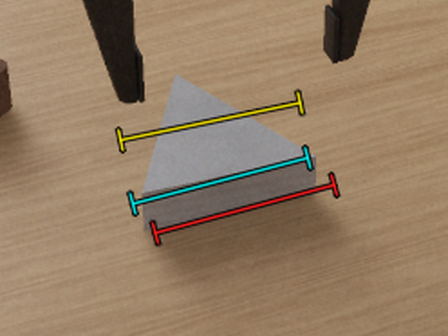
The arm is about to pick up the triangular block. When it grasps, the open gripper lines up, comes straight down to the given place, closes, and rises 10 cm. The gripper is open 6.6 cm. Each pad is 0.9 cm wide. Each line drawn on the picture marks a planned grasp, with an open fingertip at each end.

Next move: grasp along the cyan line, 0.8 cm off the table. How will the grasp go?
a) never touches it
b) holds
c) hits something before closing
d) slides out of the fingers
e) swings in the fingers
b
